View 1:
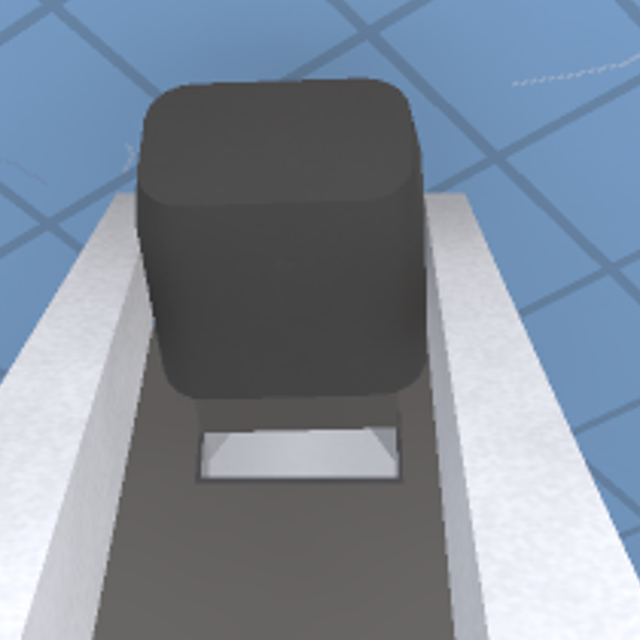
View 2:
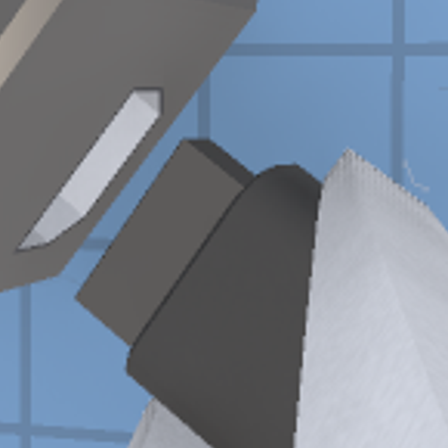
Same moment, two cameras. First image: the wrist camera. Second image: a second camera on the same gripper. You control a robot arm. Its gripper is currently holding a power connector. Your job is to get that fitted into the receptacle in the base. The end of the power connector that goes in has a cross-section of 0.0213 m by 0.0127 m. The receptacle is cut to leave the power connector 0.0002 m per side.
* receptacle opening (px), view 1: [300, 425]
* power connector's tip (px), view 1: [300, 379]
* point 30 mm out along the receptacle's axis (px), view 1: [296, 243]
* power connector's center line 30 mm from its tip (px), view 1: [282, 200]
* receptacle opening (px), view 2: [98, 168]
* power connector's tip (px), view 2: [150, 215]
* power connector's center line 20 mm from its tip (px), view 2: [289, 330]
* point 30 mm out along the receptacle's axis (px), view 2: [301, 347]
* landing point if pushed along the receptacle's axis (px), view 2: [98, 169]
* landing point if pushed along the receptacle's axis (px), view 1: [301, 424]
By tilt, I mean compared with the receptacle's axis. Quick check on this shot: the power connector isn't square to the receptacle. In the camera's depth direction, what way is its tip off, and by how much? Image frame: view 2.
Away from the camera, 4°
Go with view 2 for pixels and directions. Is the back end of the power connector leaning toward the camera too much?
Yes
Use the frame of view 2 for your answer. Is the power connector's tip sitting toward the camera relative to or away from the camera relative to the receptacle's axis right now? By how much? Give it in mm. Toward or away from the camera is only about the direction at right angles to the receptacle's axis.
0 mm
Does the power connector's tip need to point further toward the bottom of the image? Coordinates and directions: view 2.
No
